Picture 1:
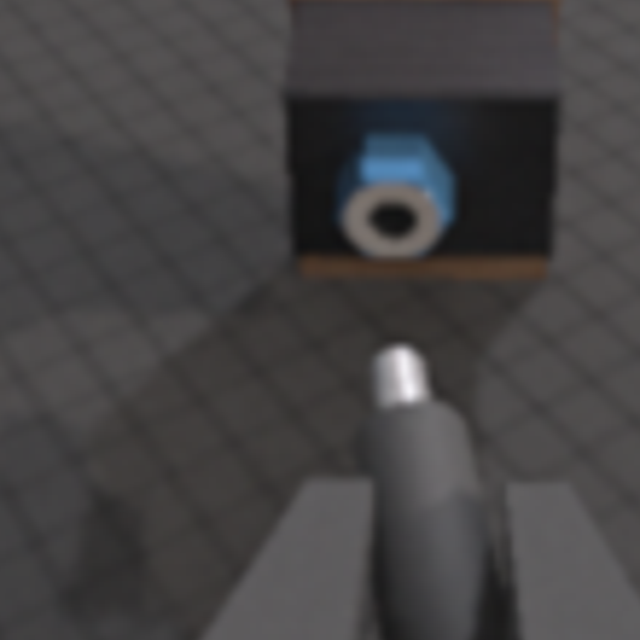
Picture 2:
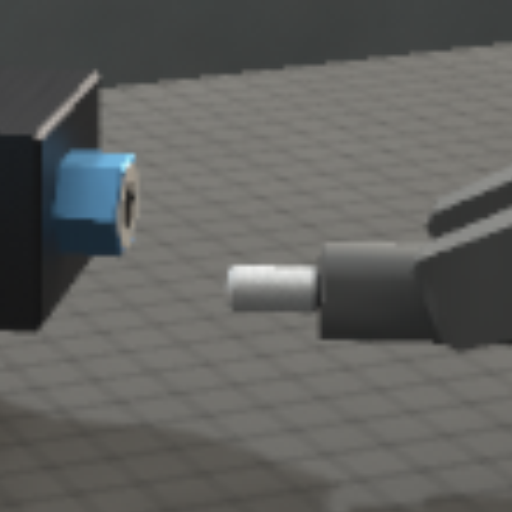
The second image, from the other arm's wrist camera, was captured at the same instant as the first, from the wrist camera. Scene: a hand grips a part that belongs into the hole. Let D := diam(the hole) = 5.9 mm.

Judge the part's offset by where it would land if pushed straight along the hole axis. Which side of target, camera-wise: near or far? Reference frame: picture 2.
Far.
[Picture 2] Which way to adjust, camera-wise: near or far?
Near.
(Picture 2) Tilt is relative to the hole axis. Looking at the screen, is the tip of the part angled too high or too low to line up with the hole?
Too low
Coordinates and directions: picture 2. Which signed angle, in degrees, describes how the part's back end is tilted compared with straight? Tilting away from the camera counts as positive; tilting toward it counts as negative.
+9.1°
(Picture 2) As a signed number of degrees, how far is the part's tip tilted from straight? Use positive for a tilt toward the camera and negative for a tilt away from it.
+9.1°
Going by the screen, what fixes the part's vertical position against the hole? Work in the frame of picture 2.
Bring it higher
